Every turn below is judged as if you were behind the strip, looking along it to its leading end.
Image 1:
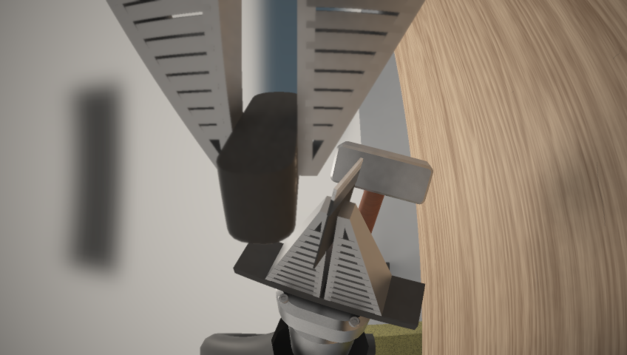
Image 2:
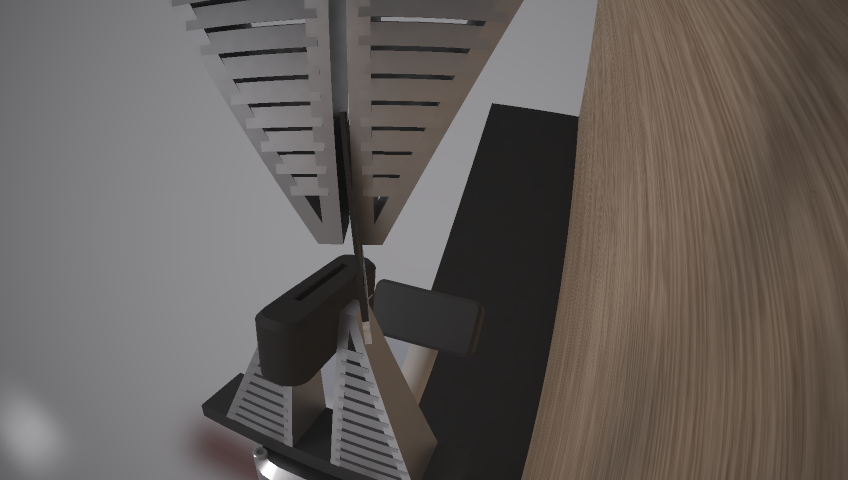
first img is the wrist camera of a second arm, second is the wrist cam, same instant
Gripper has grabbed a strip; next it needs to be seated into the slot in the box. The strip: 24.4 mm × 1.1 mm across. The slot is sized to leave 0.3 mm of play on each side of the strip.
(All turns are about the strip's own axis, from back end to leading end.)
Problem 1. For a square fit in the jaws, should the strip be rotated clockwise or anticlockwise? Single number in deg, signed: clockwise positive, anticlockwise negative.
7

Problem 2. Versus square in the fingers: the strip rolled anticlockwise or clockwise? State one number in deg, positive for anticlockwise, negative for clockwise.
7

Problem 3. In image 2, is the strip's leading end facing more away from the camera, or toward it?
Away
